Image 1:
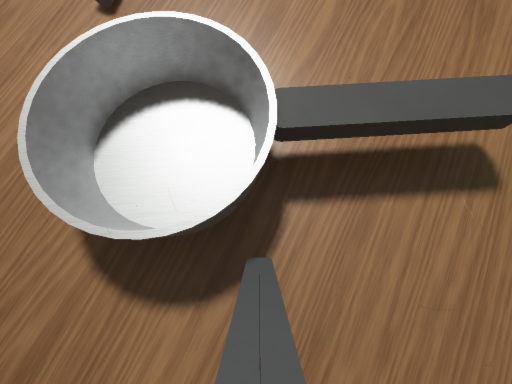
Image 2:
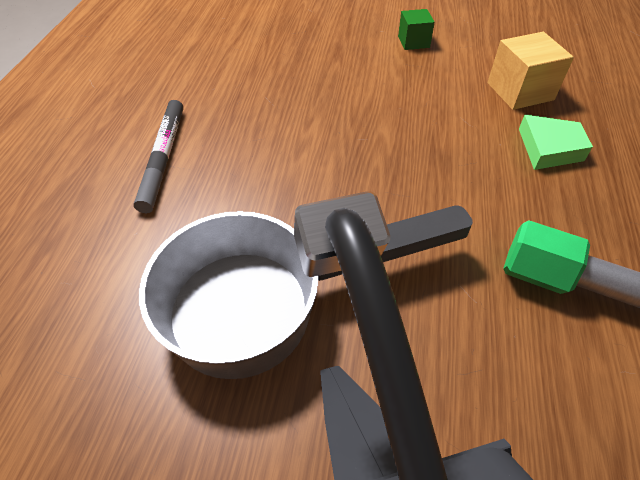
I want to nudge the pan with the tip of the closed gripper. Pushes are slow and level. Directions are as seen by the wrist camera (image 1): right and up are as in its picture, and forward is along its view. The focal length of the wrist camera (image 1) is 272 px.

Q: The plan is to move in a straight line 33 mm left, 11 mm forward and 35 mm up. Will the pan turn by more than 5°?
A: Yes
